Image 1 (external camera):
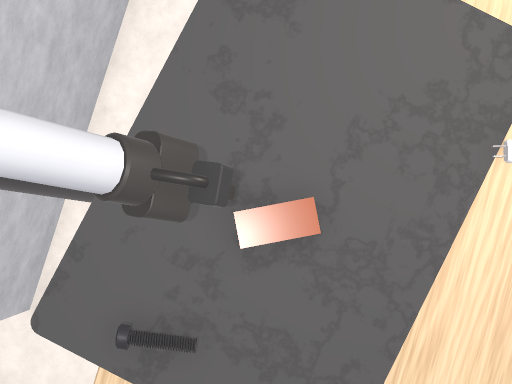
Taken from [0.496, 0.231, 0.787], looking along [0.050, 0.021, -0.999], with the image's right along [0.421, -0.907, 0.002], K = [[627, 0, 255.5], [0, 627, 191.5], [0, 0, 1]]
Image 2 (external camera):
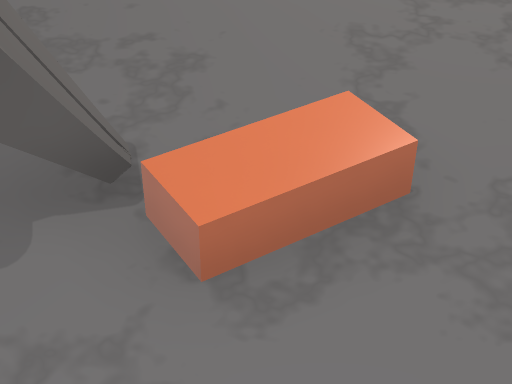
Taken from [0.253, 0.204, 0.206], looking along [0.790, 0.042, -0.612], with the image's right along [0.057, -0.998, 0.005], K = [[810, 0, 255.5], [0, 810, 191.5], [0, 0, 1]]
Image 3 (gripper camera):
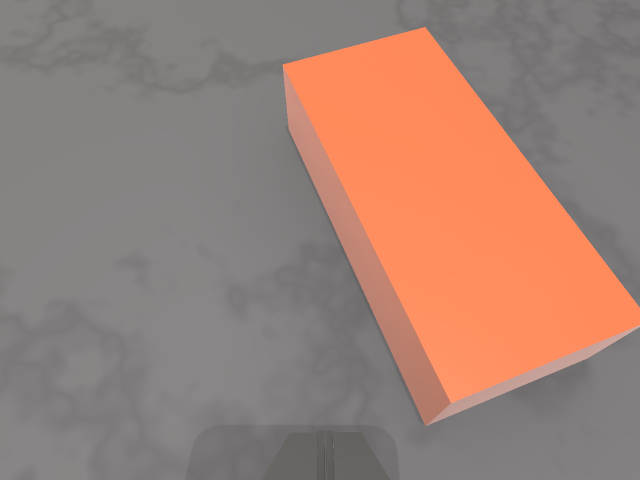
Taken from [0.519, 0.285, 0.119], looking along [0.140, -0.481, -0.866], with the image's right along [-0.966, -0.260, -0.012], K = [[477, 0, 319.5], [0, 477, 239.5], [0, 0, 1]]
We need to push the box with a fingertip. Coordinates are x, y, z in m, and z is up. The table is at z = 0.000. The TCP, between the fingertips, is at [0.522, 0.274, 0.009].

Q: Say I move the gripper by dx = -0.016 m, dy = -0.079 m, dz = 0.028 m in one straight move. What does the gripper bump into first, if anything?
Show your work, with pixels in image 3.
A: Path of the gripper's tip: [325, 455] to [478, 104]
Height above the table: 0.009 m to 0.037 m
After 0.024 m, a finger hits the box at [416, 332].
Answer: The box
